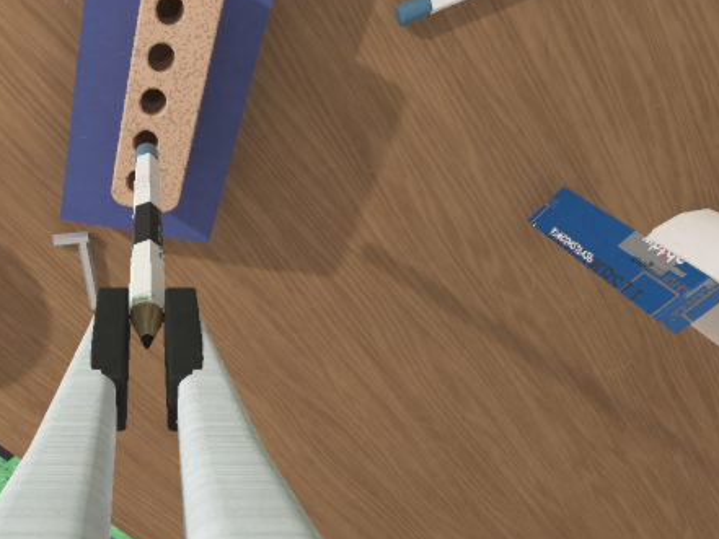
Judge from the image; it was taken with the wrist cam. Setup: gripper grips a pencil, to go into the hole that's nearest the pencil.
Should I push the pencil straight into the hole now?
Yes. It's lined up and straight, so slide it straight in.
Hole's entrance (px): (145, 143)
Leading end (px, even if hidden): (147, 153)
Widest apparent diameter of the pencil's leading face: 18 px
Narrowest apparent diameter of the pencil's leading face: 18 px
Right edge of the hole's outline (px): (158, 143)
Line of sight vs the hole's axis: 17°
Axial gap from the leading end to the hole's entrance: 1.28 cm
